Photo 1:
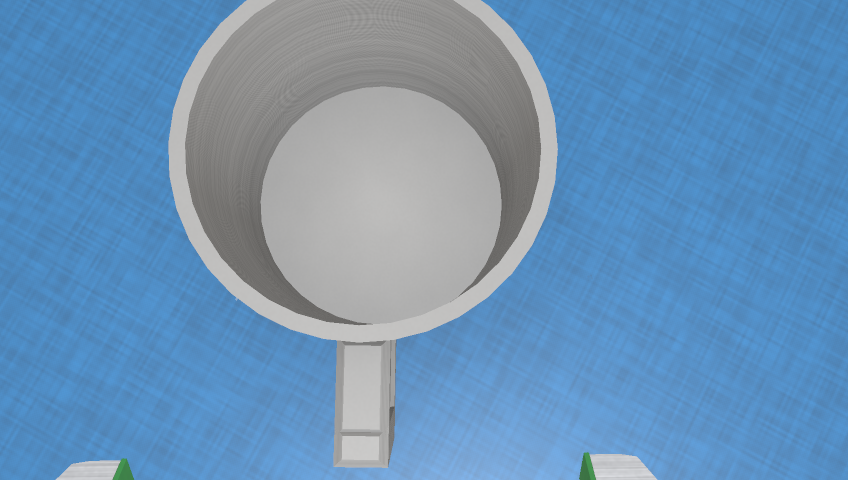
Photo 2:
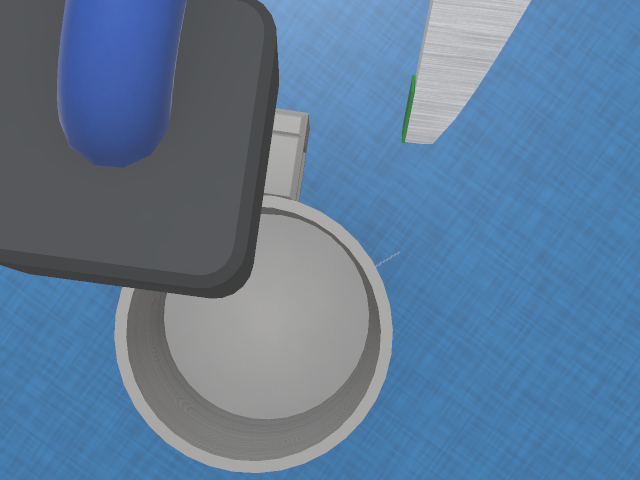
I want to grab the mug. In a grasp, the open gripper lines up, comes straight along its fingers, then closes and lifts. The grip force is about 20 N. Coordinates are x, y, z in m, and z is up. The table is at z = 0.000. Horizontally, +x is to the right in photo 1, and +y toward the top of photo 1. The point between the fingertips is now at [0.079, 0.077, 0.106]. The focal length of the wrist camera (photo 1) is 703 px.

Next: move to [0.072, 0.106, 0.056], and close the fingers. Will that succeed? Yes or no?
Yes

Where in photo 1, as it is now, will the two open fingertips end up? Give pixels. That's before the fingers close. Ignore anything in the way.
[197, 301] and [502, 298]

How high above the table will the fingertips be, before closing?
0.056 m

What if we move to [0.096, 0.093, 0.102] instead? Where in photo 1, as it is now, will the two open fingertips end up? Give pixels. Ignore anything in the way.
[253, 366] and [680, 361]

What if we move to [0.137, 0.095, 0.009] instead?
[464, 341] and [702, 338]

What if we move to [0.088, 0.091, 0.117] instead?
[173, 388] and [664, 382]
